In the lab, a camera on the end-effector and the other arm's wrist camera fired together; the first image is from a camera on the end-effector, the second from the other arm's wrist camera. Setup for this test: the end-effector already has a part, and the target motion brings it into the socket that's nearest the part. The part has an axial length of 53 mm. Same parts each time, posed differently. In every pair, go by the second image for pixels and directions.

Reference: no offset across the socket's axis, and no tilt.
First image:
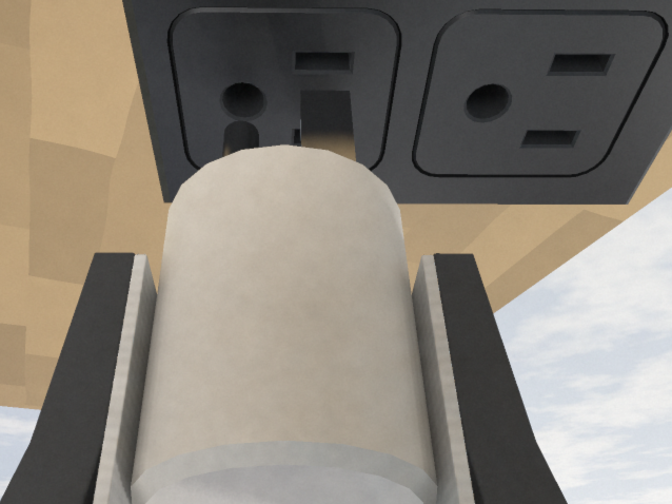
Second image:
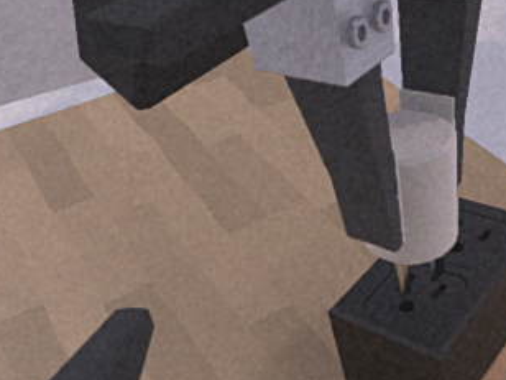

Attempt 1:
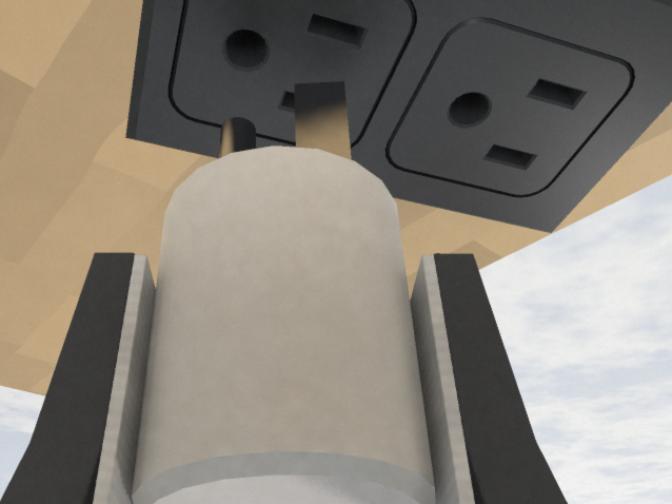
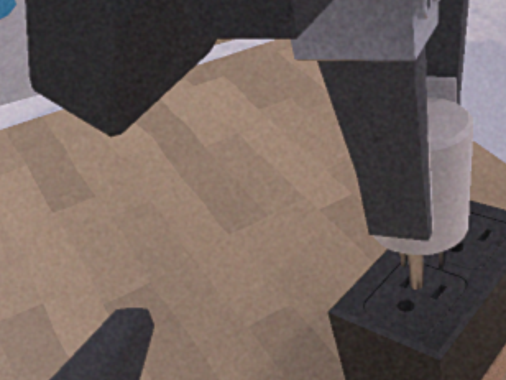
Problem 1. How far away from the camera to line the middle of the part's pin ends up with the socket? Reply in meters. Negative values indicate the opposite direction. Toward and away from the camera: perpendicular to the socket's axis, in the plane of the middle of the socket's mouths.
0.001

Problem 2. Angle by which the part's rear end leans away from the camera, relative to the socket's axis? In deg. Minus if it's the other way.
0

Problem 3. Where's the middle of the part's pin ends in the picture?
(420, 273)

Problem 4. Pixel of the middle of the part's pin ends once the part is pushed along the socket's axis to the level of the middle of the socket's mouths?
(422, 296)

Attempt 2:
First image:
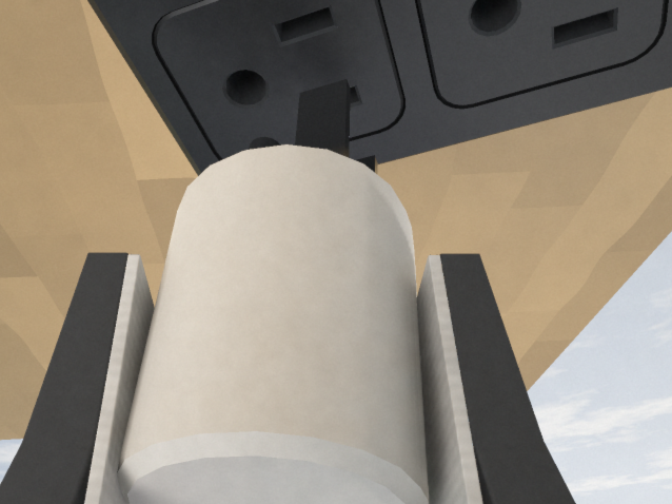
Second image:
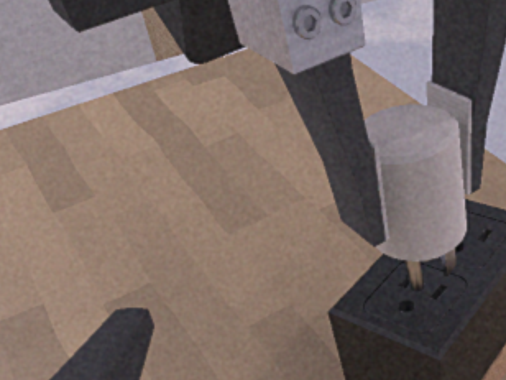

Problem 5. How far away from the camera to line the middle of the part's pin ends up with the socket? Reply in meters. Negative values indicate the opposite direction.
0.001

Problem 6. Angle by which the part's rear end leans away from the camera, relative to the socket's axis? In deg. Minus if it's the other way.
-1

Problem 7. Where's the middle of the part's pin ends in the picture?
(426, 276)

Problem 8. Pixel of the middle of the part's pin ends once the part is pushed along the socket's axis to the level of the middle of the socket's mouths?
(427, 295)

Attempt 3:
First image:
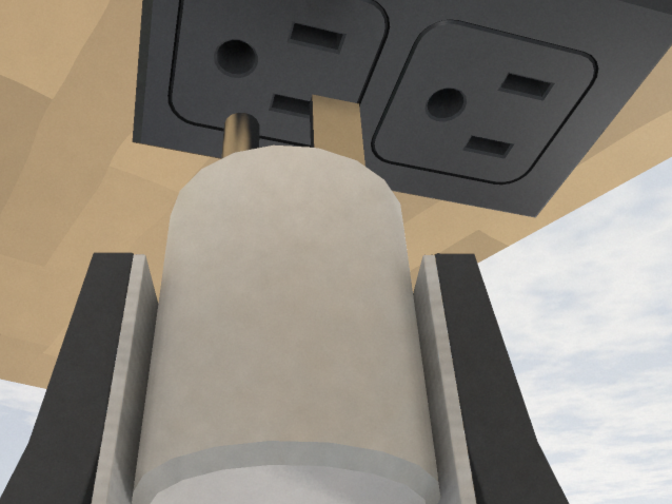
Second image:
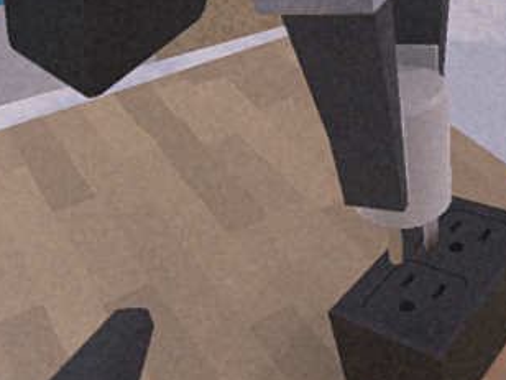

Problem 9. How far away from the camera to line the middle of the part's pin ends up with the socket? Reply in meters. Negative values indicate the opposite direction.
-0.003

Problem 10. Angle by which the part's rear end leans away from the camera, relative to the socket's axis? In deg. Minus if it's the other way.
0

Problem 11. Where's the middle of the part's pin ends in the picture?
(406, 249)

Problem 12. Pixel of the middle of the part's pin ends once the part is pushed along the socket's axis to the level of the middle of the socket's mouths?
(410, 290)

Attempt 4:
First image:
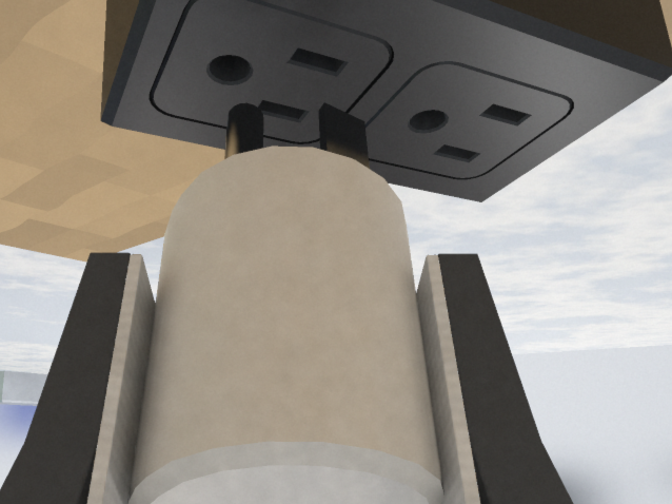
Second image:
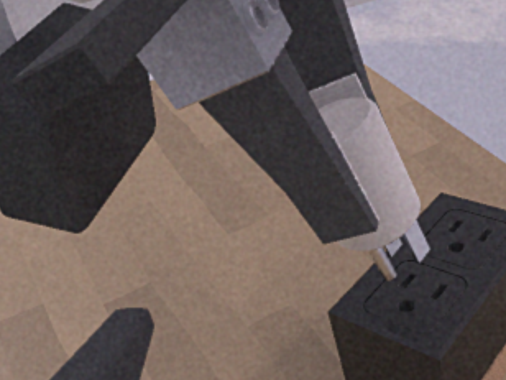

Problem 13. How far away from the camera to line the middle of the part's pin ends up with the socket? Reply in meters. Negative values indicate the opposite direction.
-0.003

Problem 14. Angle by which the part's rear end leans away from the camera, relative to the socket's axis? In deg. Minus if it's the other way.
1

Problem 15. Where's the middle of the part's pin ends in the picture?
(400, 264)

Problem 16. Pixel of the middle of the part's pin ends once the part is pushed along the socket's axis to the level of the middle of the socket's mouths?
(403, 289)
